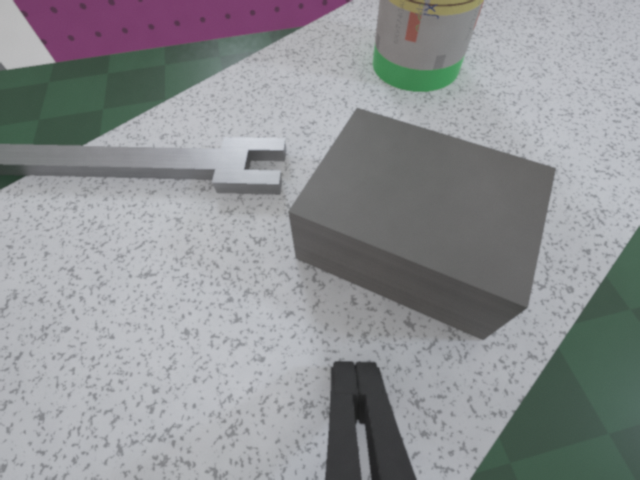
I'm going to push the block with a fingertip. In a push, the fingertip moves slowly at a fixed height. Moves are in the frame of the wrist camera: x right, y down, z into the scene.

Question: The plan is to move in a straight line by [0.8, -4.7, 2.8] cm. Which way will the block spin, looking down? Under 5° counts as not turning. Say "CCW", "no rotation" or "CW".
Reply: CW
